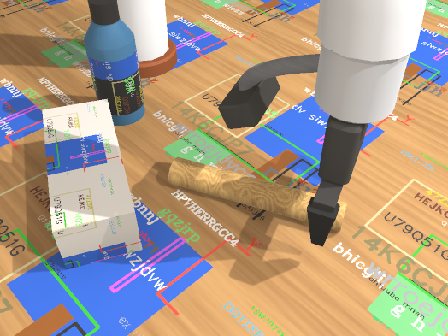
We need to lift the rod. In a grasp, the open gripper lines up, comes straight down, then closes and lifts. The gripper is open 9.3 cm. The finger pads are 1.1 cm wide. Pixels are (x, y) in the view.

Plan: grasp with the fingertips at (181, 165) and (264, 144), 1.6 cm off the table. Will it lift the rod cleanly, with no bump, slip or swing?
No.
